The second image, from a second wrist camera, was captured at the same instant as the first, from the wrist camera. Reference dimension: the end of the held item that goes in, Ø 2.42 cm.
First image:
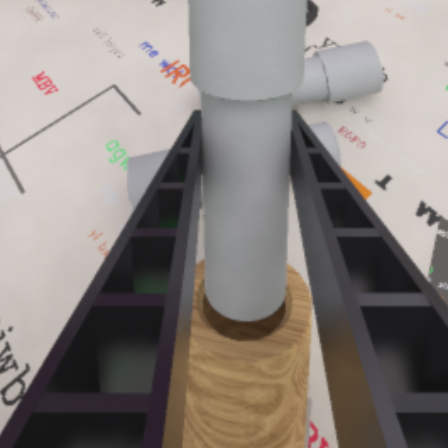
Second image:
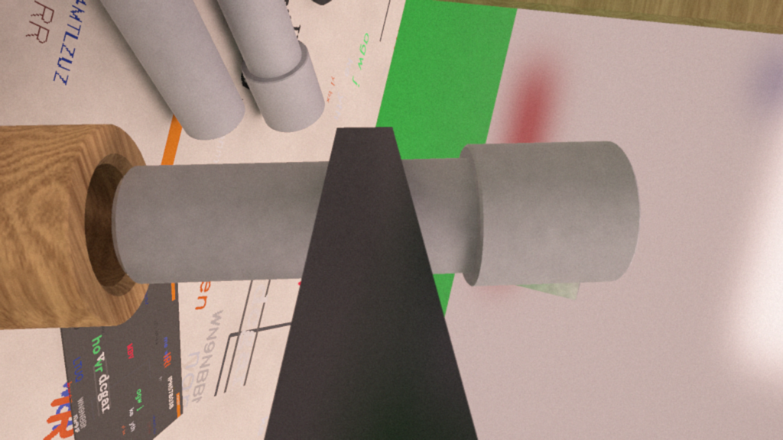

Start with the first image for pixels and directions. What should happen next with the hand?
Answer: It's lined up and straight, so slide it straight in.
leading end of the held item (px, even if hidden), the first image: (245, 289)
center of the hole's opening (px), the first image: (244, 297)
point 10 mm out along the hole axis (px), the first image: (244, 269)
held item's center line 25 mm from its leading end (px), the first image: (245, 217)
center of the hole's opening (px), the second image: (120, 224)
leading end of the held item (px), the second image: (135, 224)
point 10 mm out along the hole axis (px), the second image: (170, 223)
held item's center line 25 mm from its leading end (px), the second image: (258, 221)
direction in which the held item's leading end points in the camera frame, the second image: [-1.00, 0.03, -0.05]
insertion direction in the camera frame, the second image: [-1.00, 0.03, -0.05]
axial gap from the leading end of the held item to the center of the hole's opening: 2.9 mm
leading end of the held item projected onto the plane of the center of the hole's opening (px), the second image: (121, 225)
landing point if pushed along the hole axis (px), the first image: (245, 297)
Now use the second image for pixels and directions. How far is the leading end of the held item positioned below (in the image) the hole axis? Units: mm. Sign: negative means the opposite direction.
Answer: 0.1
